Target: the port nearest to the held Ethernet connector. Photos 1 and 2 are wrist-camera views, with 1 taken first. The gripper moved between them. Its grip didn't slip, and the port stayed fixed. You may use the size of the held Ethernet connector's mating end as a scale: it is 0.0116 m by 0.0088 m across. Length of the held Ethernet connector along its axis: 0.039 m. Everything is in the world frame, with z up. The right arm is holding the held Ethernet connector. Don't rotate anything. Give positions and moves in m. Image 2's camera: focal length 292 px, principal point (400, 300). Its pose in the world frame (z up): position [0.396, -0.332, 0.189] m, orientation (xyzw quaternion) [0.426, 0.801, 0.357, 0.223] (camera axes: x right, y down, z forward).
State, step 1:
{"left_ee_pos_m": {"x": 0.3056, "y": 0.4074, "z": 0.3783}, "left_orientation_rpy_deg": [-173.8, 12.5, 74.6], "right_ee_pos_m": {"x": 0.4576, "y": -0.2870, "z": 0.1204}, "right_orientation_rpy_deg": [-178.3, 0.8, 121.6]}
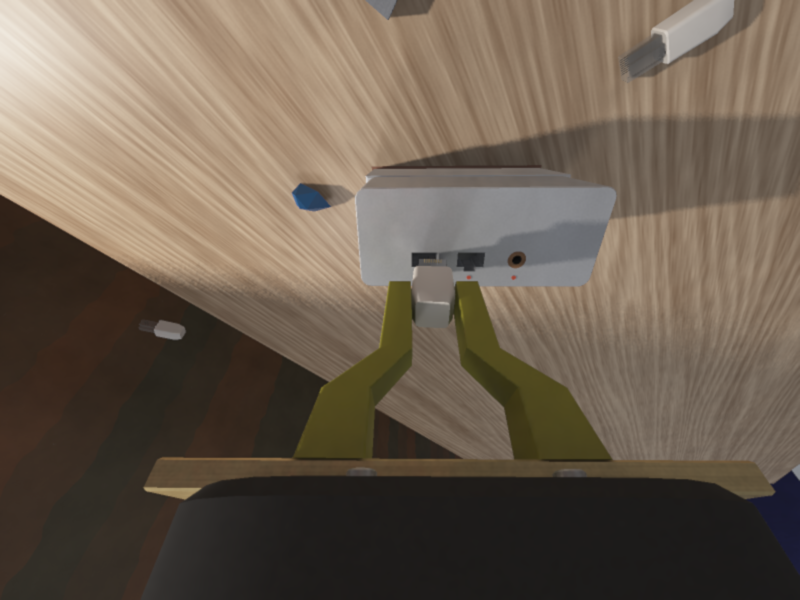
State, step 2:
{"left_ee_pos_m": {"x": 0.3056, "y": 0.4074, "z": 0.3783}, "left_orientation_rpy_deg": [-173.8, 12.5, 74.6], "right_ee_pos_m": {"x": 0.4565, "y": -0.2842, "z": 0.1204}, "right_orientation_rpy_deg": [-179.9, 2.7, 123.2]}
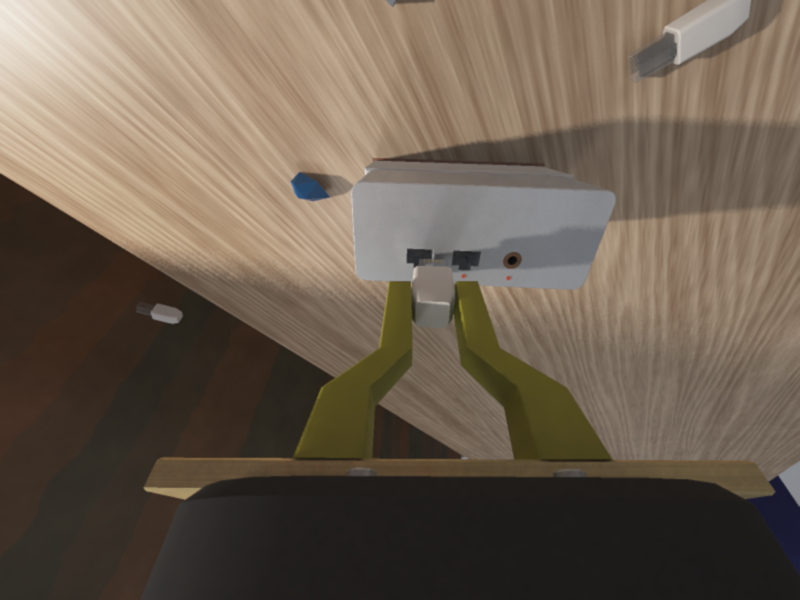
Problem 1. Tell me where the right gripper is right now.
{"x": 0.4565, "y": -0.2842, "z": 0.1204}
